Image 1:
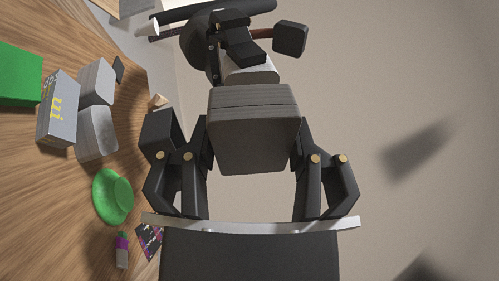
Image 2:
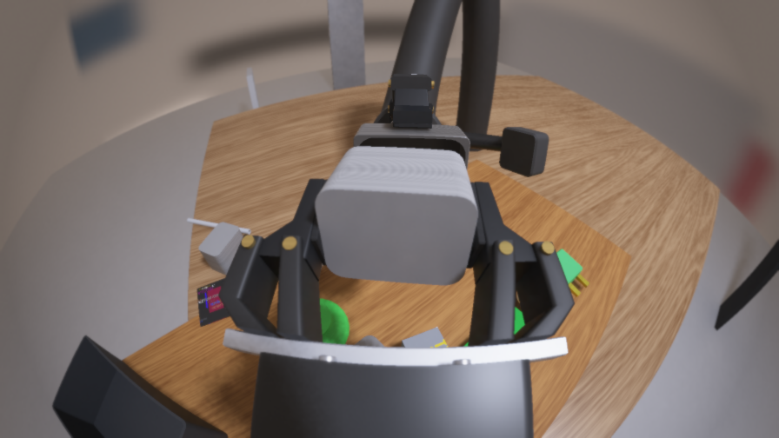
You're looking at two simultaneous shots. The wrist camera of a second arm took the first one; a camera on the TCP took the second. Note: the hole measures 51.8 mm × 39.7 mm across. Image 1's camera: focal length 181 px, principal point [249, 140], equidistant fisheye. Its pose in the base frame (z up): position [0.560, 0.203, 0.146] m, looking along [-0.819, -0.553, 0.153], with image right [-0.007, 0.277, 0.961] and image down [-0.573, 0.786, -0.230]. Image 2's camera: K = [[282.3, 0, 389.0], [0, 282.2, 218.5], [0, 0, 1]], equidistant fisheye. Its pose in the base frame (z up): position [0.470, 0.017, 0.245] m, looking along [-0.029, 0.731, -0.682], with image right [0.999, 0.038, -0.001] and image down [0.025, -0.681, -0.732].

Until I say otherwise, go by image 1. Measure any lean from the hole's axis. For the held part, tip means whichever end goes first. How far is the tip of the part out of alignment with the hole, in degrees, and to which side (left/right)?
4 degrees, right

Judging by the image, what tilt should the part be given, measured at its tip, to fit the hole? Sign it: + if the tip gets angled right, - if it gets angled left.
-4°

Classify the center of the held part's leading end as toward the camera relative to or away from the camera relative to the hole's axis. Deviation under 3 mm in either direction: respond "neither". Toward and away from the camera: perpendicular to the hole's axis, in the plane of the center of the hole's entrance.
Away

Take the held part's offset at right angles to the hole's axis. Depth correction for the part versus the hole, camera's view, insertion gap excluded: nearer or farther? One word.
nearer

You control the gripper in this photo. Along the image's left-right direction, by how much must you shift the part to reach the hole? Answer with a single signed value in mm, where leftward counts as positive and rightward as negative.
+3.0 mm

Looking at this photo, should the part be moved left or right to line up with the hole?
It should be moved left.

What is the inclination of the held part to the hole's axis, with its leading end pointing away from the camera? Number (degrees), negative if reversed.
-4

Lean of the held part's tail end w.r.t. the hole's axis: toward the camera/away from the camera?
Away

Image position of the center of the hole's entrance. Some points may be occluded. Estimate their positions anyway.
[250, 119]

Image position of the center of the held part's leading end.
[252, 101]

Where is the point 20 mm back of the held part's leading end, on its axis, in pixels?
[248, 86]

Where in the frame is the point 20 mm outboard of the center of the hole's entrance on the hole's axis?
[247, 98]

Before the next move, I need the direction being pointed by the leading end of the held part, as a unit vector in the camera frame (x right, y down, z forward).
[0.14, 0.76, -0.63]

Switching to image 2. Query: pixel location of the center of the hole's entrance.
[411, 177]

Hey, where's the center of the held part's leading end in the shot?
[402, 189]

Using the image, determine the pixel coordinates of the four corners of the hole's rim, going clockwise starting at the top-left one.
[356, 137], [467, 140], [458, 213], [360, 211]

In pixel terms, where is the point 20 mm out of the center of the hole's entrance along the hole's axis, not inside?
[412, 195]

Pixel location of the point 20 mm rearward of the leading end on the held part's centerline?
[398, 216]

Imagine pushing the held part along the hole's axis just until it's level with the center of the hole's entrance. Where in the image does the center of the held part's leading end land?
[402, 170]

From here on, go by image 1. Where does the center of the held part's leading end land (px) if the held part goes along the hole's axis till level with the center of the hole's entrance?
[255, 123]
